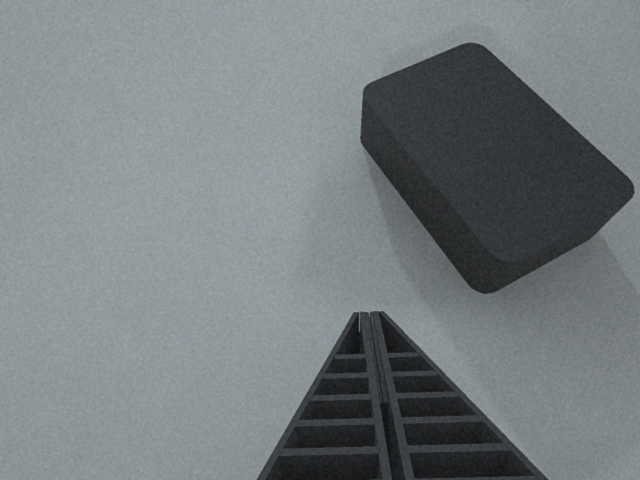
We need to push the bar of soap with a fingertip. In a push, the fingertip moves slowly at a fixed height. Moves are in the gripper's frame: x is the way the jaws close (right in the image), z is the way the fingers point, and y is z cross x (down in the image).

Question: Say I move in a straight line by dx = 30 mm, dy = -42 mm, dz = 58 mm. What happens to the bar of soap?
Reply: It slides, and turns clockwise by about 10° (seen from above).
